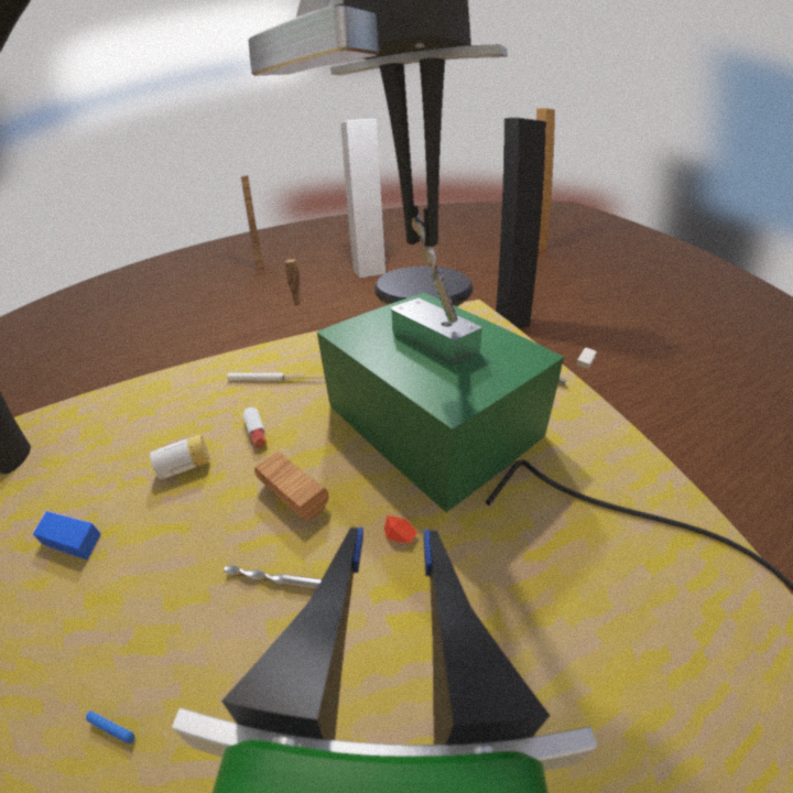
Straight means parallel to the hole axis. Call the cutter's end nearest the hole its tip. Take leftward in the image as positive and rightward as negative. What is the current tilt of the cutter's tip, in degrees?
-18°
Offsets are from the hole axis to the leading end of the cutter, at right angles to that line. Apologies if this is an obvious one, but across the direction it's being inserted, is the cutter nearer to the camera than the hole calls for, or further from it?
nearer
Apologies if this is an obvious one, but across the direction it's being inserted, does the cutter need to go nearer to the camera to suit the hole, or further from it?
further
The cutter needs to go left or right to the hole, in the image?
Left
